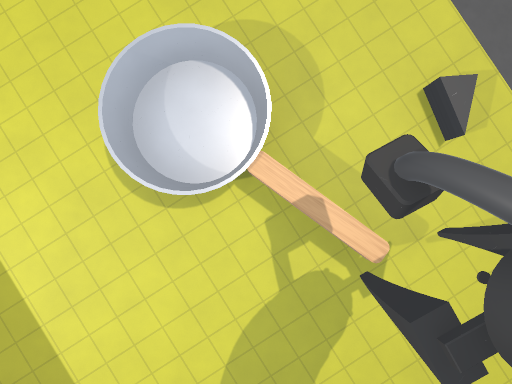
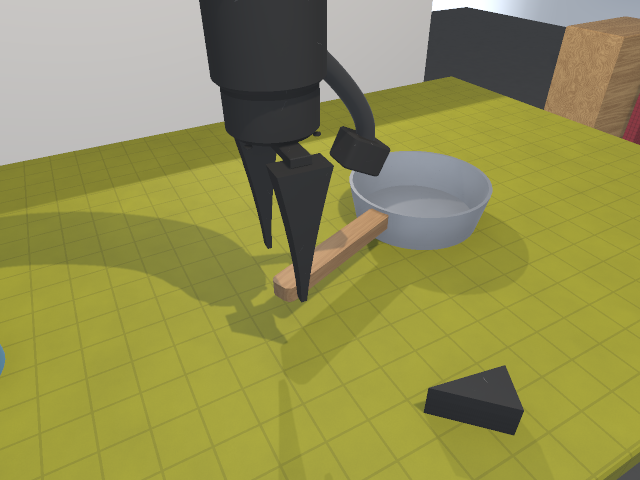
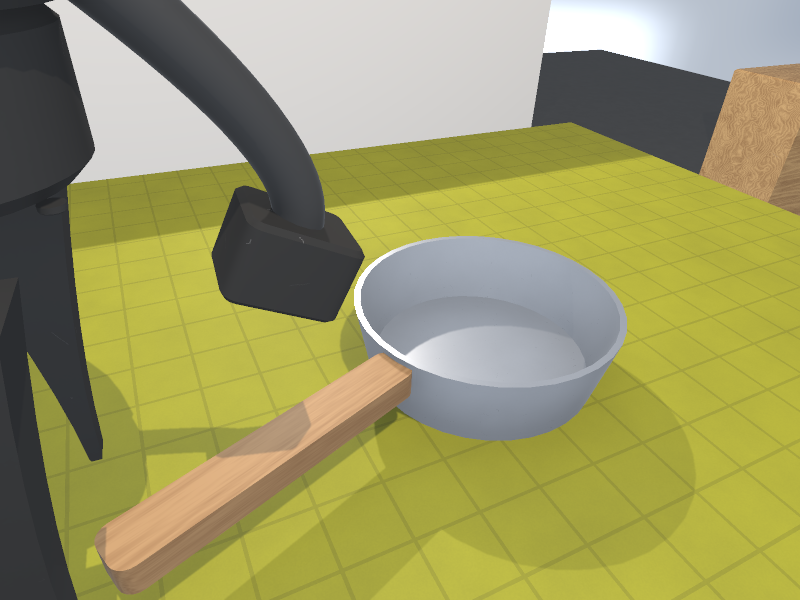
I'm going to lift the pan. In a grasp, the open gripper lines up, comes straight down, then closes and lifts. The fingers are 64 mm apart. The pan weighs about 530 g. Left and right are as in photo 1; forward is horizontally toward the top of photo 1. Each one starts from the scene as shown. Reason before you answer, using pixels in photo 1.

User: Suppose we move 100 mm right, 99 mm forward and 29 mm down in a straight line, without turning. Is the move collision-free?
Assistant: Path of the gripper's tip: (402, 253) to (494, 138)
Height above the table: 60 mm to 30 mm
Nothing is in the way.
Answer: Yes

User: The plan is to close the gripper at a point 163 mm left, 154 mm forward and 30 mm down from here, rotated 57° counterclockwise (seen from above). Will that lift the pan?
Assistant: Open fingertips: (203, 113) and (209, 44)
Their height above the table: 30 mm
Way in: a finger hits the pan at (205, 31).
Answer: No

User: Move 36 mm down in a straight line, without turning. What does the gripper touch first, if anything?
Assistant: Path of the gripper's tip: (402, 253) to (382, 246)
Height above the table: 60 mm to 24 mm
Nothing is in the way.
Answer: Nothing
